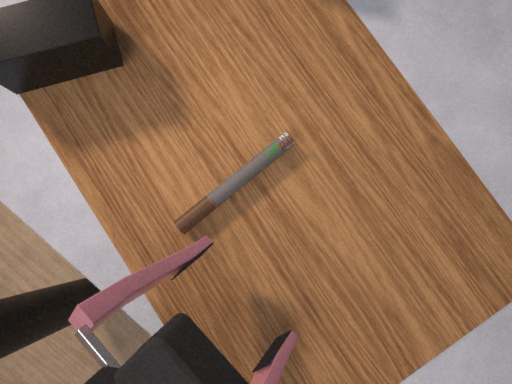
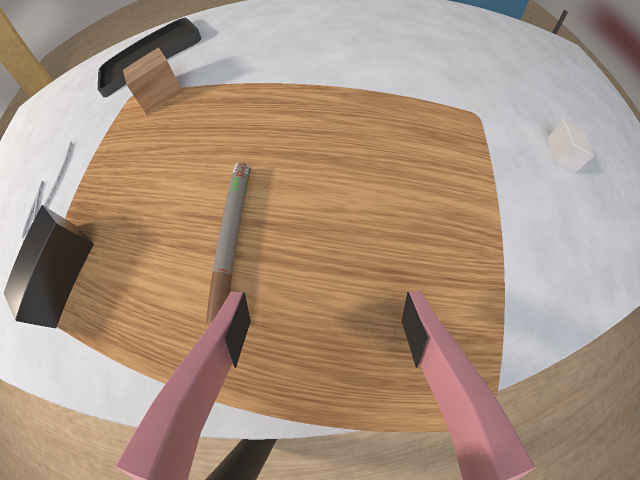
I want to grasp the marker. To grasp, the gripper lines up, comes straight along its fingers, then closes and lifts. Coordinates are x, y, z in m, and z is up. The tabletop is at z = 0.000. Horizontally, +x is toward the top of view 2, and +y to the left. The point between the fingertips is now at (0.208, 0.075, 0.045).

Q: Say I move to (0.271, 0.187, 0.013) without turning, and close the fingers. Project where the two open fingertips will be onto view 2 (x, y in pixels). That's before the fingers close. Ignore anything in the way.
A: (149, 233) and (246, 231)

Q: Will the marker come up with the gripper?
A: Yes.

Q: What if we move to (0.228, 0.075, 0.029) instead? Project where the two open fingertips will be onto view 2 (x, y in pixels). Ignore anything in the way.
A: (256, 280) and (395, 280)
